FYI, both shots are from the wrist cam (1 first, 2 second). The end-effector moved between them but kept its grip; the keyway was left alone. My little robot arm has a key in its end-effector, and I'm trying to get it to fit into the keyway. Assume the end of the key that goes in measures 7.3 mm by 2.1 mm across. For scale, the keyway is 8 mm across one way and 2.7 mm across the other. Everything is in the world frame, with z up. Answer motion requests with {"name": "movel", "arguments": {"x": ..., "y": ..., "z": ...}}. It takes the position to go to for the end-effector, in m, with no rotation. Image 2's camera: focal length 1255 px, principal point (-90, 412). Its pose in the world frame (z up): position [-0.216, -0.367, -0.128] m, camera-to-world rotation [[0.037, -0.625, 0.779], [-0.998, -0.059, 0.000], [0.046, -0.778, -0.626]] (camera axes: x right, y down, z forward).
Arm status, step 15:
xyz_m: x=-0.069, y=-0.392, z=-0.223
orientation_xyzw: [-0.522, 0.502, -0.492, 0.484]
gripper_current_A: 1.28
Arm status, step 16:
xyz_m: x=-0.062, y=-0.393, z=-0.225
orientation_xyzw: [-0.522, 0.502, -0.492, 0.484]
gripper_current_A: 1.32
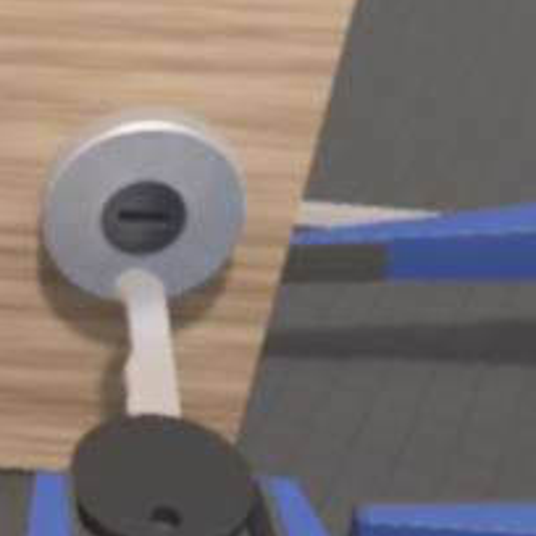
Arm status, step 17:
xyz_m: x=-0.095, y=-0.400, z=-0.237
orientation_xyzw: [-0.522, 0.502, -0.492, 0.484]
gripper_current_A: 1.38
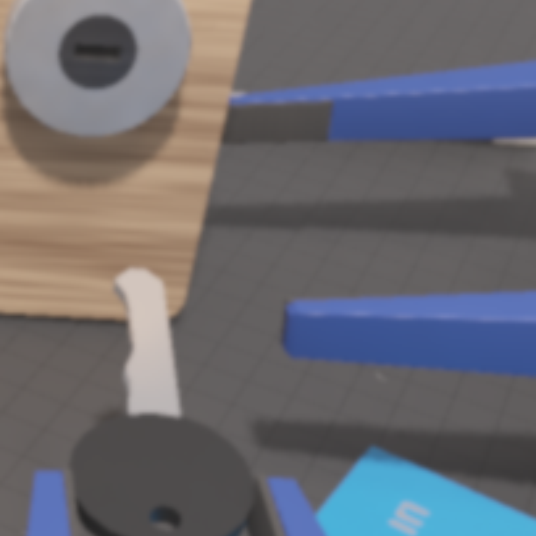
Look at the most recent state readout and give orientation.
[-0.522, 0.502, -0.492, 0.484]

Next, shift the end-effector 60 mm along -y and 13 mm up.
{"name": "movel", "arguments": {"x": -0.095, "y": -0.460, "z": -0.224}}

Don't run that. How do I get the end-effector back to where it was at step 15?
{"name": "movel", "arguments": {"x": -0.069, "y": -0.392, "z": -0.223}}
